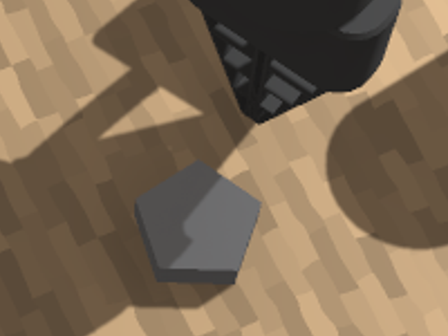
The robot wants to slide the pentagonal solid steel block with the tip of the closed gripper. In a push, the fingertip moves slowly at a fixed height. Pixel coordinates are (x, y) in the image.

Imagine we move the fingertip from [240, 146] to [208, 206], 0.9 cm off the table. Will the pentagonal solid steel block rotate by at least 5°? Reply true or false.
false

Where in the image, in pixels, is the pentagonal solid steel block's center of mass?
[197, 226]

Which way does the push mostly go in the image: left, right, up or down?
down
